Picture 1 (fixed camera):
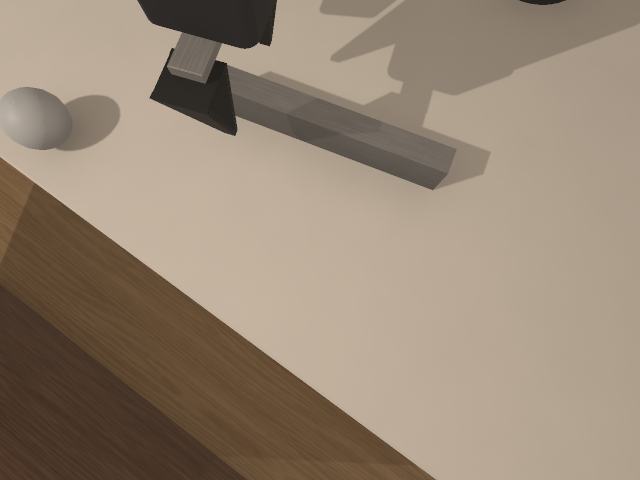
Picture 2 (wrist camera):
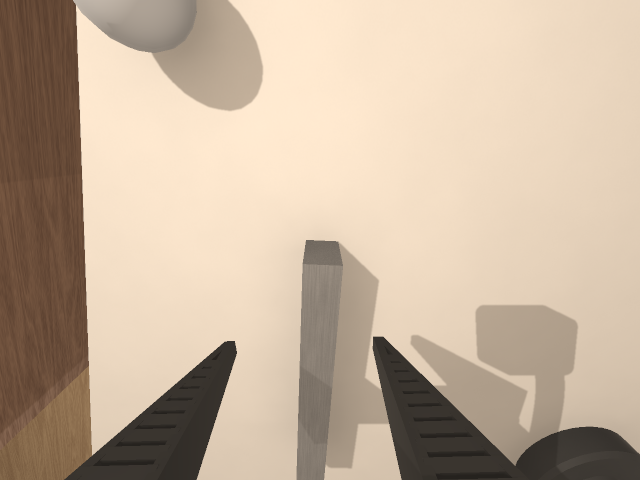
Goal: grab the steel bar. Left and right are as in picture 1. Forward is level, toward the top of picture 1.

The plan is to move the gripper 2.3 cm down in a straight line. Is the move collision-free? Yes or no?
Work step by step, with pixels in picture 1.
Path of the gripper's tip: [249, 85] to [255, 105]
Height above the table: 4.5 cm to 2.2 cm
Nothing is in the way.
Answer: Yes
